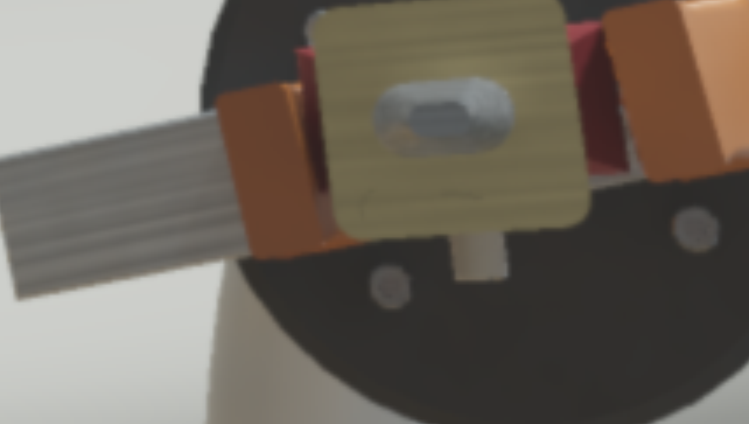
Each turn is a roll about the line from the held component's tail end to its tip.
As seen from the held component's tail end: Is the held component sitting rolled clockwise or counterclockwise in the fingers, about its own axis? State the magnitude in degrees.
Counterclockwise, 7.2°

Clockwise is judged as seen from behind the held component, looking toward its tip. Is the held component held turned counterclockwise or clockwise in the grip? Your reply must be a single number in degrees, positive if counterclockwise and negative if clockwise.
7.2
